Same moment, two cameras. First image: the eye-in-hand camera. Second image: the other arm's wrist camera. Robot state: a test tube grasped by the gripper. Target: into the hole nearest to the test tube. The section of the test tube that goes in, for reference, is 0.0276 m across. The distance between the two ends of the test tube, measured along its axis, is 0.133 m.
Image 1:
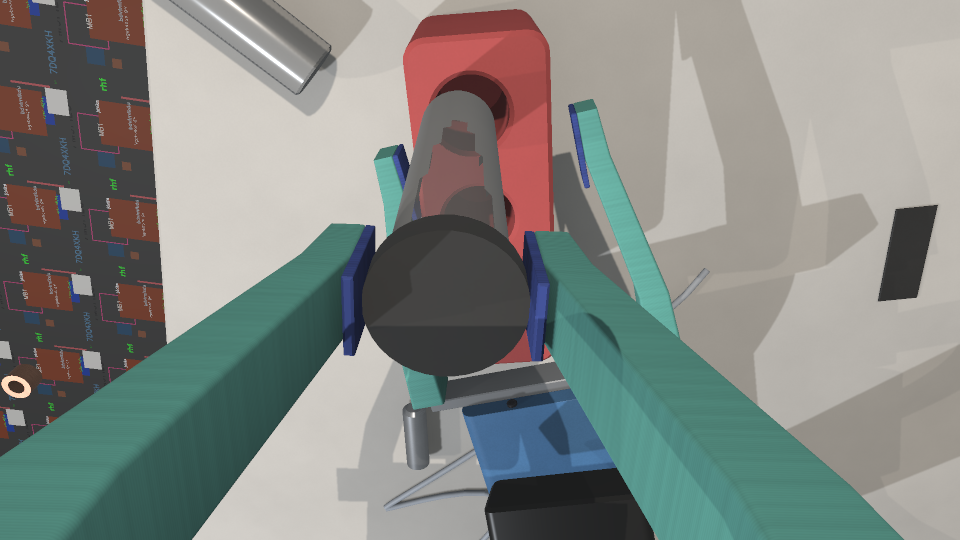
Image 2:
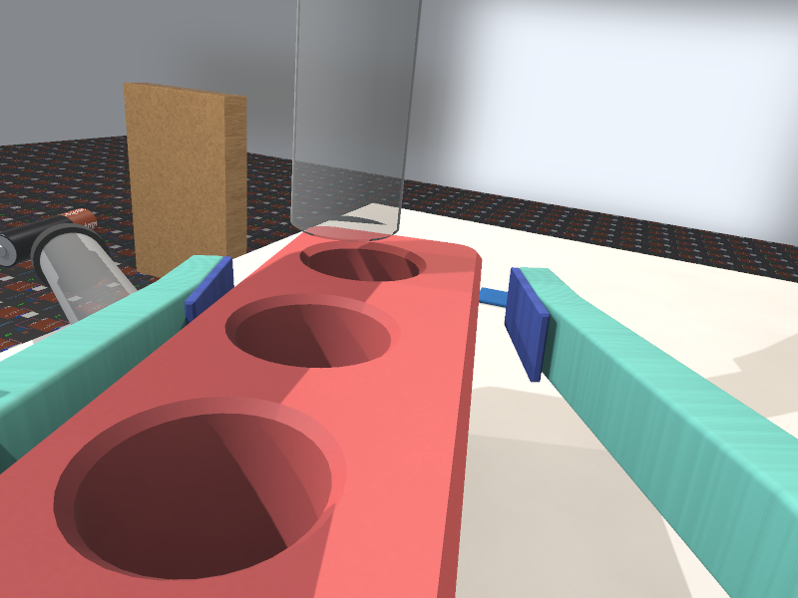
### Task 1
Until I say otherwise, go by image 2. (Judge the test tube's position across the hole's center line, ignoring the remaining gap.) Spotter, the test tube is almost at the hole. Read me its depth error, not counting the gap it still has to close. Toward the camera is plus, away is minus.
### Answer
+1 mm
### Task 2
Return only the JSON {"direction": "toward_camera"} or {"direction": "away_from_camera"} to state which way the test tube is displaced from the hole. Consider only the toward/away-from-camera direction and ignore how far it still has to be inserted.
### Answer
{"direction": "toward_camera"}
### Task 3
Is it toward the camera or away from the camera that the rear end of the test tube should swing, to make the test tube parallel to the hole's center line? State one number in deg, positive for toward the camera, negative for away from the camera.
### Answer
0
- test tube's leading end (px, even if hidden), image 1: (458, 127)
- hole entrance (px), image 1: (471, 114)
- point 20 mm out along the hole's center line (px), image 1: (471, 128)
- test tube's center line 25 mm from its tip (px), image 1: (456, 146)
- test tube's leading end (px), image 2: (345, 227)
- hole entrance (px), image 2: (363, 259)
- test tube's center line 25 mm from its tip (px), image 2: (351, 126)
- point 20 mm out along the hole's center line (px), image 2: (369, 183)
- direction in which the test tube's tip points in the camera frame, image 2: [-0.10, 0.92, 0.37]
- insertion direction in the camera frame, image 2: [-0.10, 0.92, 0.37]
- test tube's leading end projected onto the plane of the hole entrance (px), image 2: (343, 258)
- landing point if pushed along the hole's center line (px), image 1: (458, 121)
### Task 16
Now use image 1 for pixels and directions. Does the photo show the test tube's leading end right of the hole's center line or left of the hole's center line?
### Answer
left
